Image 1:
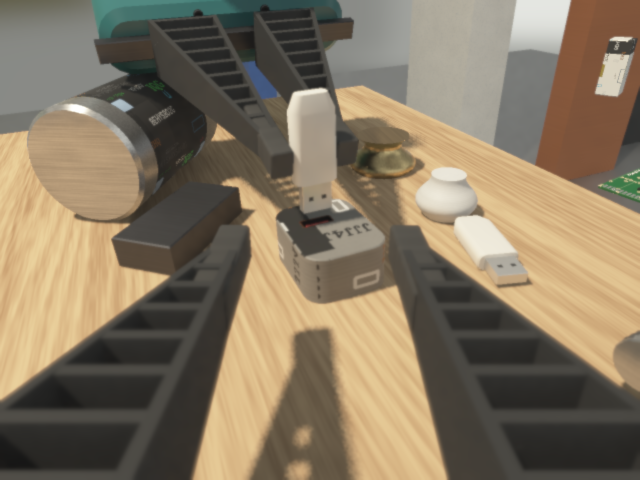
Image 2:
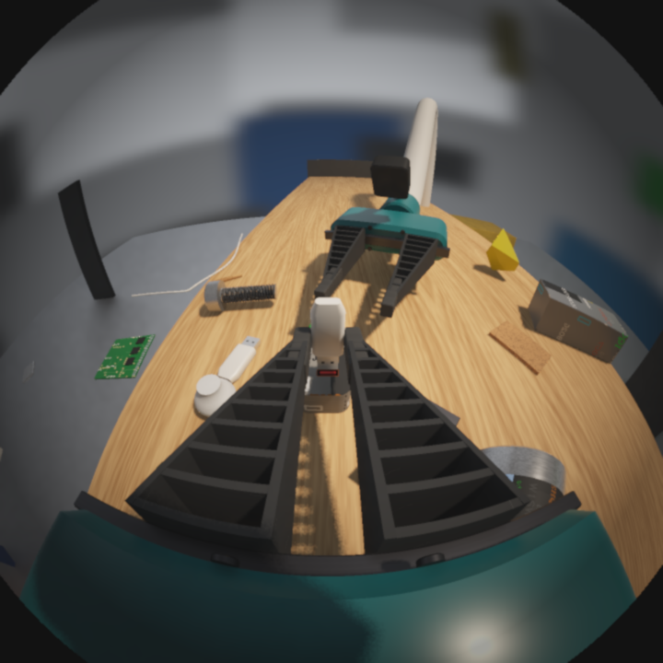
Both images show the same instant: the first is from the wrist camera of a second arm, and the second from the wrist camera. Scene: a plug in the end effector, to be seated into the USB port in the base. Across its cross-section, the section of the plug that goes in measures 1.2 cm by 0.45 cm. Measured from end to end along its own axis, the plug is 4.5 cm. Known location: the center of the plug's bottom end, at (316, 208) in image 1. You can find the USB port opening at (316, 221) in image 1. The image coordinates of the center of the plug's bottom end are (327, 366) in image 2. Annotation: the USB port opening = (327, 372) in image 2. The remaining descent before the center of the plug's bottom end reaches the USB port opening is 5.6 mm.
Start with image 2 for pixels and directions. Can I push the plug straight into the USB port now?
Yes. It's lined up and straight, so slide it straight in.
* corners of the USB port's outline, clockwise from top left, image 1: (299, 221), (328, 215), (333, 220), (304, 227)
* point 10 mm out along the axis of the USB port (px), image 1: (315, 198)
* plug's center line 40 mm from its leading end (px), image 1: (311, 106)
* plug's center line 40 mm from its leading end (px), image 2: (327, 309)
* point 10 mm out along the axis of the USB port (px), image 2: (327, 361)
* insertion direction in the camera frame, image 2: [0.00, 0.76, 0.65]
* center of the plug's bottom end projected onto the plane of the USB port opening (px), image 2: (327, 372)
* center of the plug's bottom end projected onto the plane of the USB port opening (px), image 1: (316, 221)
